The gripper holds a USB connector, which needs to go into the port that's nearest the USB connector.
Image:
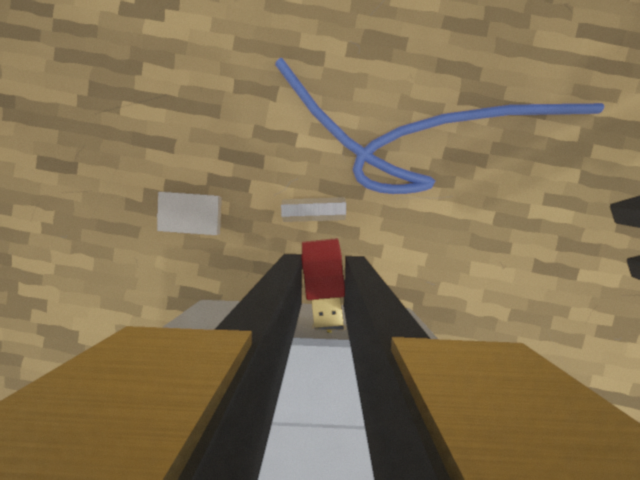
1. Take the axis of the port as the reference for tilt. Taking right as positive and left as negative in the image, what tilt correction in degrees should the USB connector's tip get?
-8°
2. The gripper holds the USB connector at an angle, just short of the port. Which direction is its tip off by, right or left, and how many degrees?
Right, 8 degrees
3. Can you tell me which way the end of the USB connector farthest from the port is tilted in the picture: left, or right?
Left
